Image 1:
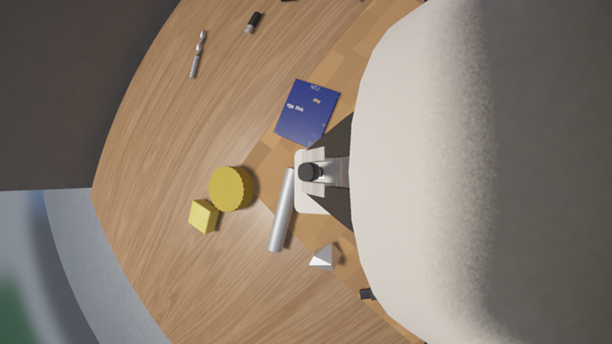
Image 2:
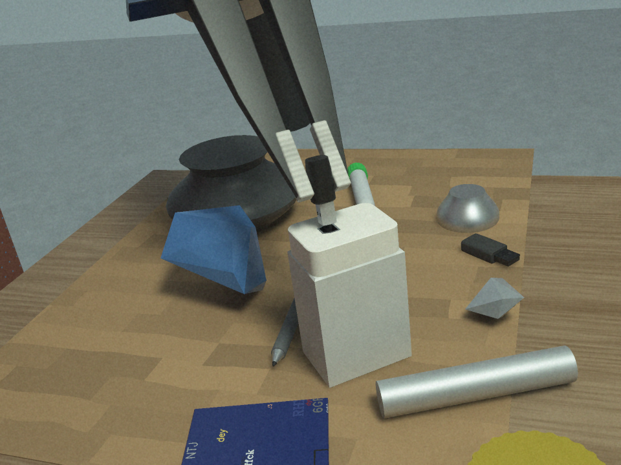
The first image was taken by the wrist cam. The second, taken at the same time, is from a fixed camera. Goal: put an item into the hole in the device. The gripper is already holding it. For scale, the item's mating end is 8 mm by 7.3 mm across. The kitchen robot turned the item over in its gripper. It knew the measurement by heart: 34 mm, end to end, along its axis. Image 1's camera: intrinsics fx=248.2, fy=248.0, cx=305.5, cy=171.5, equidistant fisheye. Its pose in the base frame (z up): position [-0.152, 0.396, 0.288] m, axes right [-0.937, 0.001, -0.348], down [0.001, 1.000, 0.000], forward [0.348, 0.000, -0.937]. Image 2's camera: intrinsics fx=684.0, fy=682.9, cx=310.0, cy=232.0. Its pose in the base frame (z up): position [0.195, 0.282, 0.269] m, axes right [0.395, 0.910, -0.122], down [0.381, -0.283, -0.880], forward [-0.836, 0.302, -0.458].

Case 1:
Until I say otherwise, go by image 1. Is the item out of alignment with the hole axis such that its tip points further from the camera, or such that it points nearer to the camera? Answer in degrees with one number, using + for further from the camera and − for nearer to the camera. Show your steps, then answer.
If it were straight, the item would be seen about 18° from end-on
It's seen about 11° from end-on
Its back end leans 18 - 11 = 7° nearer to the camera, so its tip points further from the camera
Final answer: +7
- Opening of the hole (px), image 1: (317, 171)
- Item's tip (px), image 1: (315, 171)
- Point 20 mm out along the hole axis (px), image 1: (308, 171)
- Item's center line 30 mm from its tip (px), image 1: (306, 172)
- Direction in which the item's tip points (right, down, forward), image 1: [0.23, -0.01, 0.97]
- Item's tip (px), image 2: (327, 222)
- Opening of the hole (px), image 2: (328, 228)
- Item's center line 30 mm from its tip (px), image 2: (317, 166)
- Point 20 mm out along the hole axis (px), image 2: (323, 193)
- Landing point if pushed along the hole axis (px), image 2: (328, 228)
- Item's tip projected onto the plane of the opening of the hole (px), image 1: (317, 171)

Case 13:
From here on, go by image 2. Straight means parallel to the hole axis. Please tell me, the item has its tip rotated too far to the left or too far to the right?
Too far to the right.

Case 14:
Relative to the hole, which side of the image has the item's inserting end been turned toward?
Right

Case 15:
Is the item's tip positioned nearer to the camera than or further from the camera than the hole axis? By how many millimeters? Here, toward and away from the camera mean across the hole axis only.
0.0 mm
